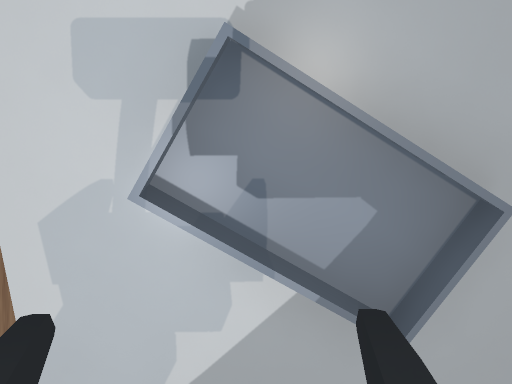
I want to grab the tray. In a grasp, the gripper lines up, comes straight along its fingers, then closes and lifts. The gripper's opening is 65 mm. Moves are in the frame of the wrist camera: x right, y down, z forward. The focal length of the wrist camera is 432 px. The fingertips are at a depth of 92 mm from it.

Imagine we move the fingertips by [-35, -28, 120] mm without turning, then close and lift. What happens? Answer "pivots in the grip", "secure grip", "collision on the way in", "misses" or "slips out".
secure grip

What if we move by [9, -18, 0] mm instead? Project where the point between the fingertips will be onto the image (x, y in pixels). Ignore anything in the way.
[248, 233]
